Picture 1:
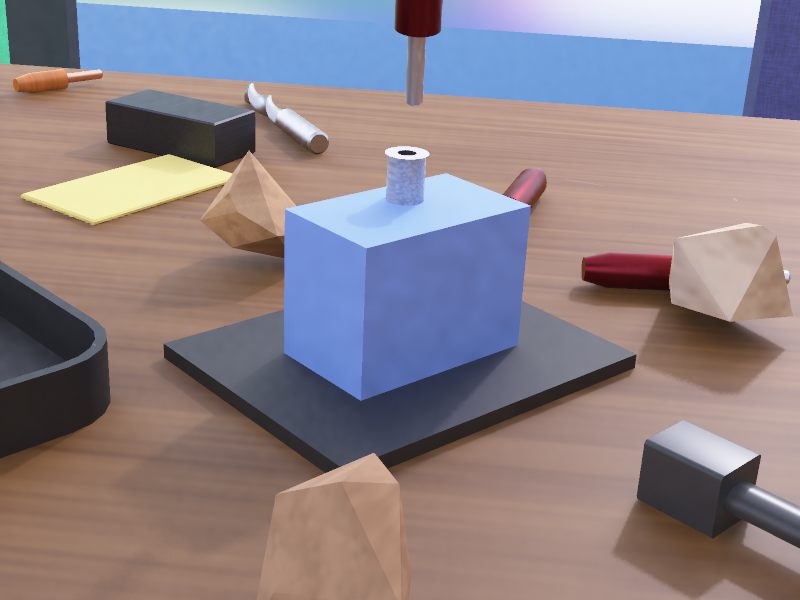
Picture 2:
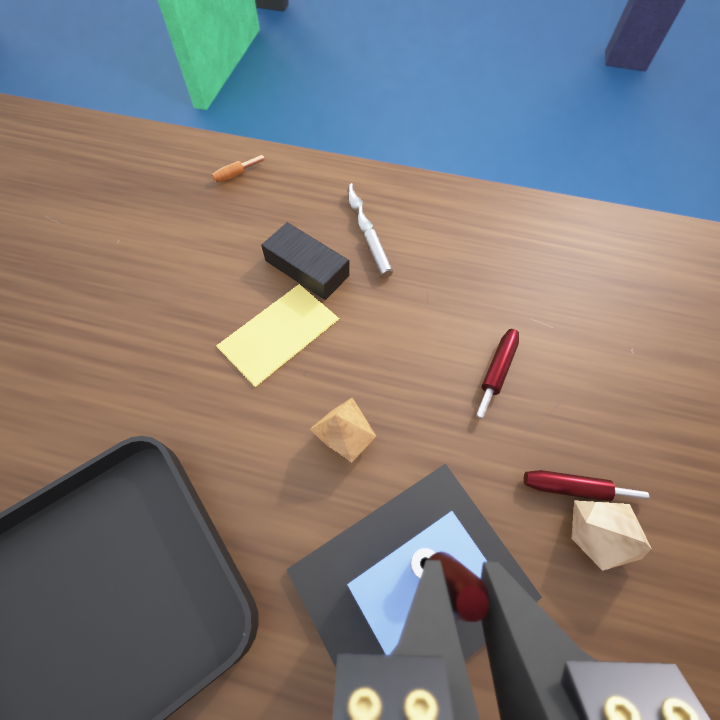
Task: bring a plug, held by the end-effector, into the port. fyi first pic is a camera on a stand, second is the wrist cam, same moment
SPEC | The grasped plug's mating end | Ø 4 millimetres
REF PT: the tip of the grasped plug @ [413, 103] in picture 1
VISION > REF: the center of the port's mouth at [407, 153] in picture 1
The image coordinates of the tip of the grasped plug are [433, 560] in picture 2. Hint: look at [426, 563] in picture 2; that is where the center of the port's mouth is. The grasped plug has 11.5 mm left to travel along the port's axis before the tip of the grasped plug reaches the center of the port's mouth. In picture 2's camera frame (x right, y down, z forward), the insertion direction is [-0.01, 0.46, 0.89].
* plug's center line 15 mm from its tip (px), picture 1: [417, 41]
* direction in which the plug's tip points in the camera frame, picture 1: [-0.04, 0.82, 0.57]
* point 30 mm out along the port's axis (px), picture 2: [440, 558]
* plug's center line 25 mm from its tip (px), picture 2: [446, 574]
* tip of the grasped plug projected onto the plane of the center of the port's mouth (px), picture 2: [428, 562]
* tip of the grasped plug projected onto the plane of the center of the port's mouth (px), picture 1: [411, 152]
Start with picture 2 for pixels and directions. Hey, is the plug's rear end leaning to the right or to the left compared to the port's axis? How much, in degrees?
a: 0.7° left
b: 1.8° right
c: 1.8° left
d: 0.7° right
c
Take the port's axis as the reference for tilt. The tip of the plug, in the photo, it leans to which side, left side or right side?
right
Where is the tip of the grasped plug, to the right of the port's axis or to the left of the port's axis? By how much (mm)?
right, 1.0 mm
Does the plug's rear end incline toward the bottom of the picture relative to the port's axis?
yes
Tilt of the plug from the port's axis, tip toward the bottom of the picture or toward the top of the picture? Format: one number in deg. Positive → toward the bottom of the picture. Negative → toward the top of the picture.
-11.0
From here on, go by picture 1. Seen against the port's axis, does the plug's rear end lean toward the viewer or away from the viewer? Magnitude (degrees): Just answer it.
toward, 11.2°
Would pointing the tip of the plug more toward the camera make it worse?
No
